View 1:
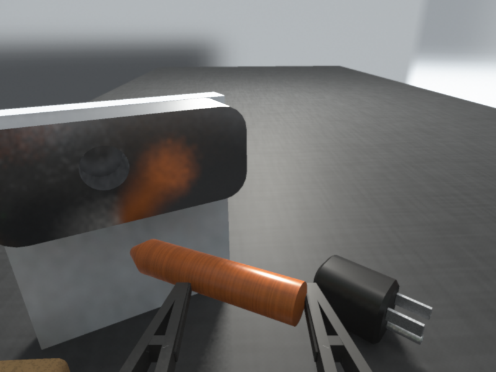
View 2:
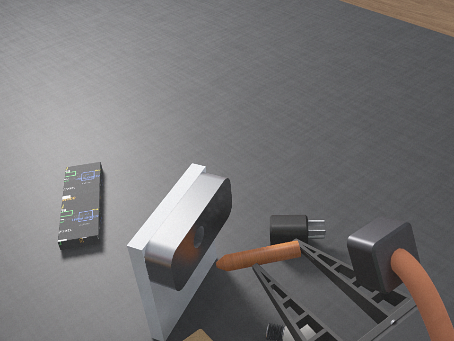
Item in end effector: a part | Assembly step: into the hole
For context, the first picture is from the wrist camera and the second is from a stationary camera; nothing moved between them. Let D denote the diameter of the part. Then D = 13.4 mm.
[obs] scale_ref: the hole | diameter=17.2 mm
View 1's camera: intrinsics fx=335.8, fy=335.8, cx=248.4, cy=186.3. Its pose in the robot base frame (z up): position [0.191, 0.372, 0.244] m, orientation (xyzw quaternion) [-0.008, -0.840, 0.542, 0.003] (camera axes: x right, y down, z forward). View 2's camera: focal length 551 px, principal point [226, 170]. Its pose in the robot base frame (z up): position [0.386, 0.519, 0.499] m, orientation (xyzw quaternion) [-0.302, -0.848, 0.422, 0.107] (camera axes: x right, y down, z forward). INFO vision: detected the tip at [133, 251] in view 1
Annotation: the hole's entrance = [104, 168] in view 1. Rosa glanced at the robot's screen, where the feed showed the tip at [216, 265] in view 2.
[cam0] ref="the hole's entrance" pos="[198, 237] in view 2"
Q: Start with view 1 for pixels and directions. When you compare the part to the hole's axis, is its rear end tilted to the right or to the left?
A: right
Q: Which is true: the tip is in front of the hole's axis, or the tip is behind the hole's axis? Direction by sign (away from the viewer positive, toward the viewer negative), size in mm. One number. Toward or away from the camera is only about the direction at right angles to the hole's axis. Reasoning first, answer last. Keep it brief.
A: View 1: tip at [133, 251], hole at [104, 168]
View 2: tip at [216, 265], hole at [198, 237]
Let g be the gap along the axis, d the offset away from view 1's camera, and s the offset to the right in view 1
s ≈ -2.0 mm
In view 1 it looks 33.4 mm out along the axis: 0.34 g + 0.94 d + 0.02 s = 33.4
In view 2 it looks 19.4 mm out along the axis: 0.92 g + 0.34 d + 0.19 s = 19.4
Solving: g = 9.6 mm, d = 32.1 mm
So: 32.1
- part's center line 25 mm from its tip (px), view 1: [186, 267]
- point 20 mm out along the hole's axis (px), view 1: [113, 188]
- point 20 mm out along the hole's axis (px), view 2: [222, 243]
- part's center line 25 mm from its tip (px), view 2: [246, 258]
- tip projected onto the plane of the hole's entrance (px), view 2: [205, 261]
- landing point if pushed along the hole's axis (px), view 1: [128, 239]
